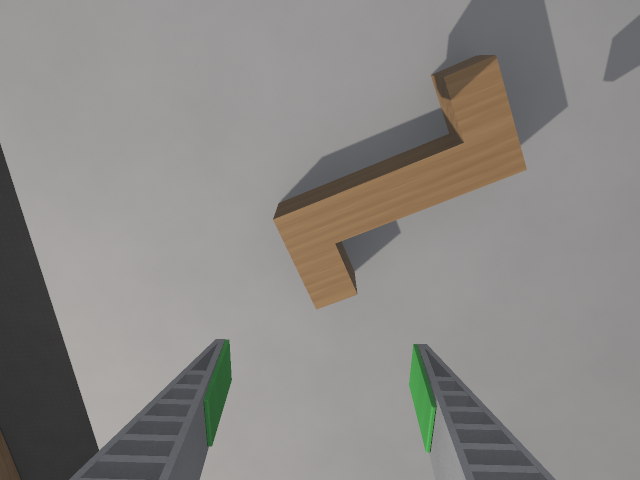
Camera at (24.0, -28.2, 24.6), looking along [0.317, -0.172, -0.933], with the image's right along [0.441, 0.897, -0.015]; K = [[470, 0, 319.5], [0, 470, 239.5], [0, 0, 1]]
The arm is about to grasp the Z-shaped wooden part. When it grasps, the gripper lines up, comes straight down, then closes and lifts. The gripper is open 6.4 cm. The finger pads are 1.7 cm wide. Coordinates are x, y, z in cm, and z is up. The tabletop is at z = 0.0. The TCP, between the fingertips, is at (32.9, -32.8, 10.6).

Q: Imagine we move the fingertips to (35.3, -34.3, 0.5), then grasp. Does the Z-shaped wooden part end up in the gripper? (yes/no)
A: no

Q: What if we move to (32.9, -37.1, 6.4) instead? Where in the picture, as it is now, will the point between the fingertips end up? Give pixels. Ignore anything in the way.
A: (237, 340)

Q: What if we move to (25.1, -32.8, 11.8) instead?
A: (196, 177)

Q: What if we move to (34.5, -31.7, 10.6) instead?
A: (368, 384)

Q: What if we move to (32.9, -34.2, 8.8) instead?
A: (291, 347)

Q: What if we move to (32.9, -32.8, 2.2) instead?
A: (322, 265)

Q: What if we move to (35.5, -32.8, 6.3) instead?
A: (346, 348)

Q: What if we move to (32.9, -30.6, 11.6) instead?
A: (382, 356)
